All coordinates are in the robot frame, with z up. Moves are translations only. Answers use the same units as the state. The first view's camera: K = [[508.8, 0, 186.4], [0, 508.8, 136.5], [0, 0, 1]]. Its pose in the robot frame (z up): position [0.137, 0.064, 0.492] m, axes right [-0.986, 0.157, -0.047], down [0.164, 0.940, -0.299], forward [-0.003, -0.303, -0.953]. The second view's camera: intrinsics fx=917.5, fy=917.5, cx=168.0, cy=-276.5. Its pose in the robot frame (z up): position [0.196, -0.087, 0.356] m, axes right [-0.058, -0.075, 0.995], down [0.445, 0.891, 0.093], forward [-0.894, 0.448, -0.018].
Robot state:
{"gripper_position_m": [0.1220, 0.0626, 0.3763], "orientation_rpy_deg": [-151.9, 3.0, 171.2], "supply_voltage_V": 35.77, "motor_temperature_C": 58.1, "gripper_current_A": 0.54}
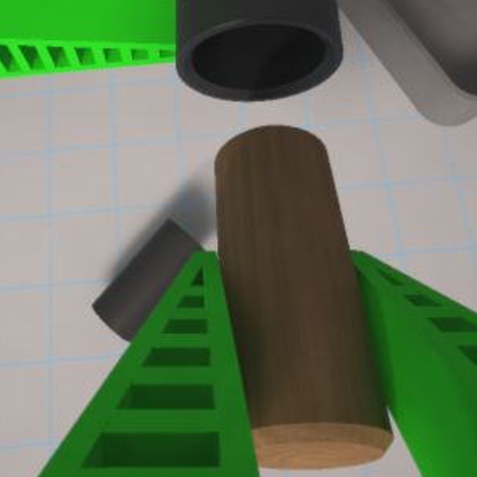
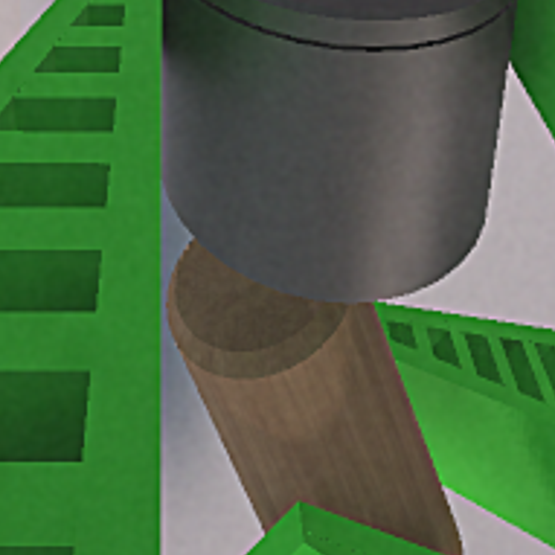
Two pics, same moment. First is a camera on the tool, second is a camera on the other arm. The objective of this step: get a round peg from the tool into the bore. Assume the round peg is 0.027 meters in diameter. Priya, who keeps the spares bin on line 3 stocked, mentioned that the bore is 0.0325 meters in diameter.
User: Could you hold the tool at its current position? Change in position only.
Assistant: [0.0000, 0.0000, 0.0000]

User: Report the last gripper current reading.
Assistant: 0.54 A
